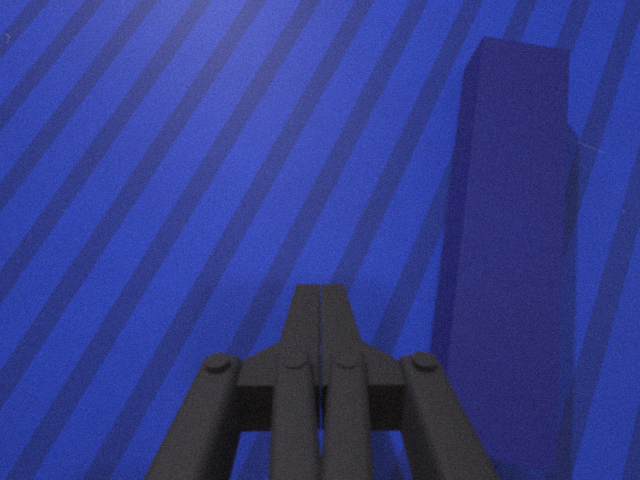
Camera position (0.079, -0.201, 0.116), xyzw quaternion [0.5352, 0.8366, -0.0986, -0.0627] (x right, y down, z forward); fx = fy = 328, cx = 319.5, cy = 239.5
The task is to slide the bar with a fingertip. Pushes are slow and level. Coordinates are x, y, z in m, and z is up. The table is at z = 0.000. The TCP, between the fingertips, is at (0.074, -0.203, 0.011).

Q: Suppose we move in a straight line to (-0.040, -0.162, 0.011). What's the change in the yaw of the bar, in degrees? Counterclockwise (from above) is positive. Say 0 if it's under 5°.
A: -20
